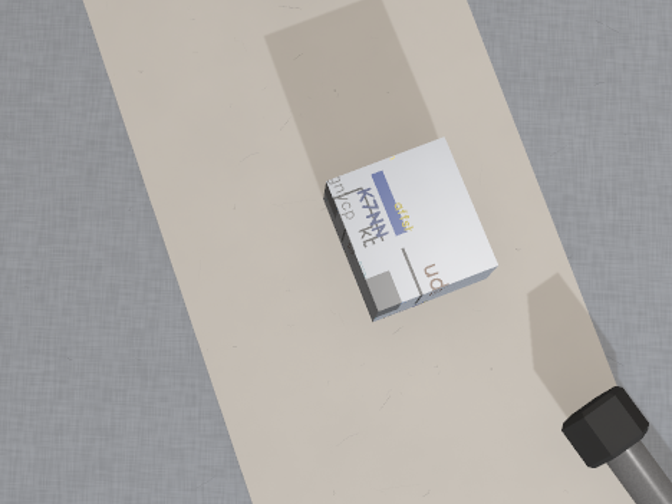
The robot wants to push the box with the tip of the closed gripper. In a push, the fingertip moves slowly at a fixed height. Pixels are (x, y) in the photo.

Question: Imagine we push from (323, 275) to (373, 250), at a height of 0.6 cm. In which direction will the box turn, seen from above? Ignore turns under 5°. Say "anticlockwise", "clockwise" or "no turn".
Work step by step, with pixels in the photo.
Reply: In the photo, it goes mostly right.
The center of mass is at (407, 231). Projected to the push's height, it's at (405, 236).
The push's line passes through the center of mass.
Pushing right, through the center of mass, slides it with almost no turn.
Answer: no turn
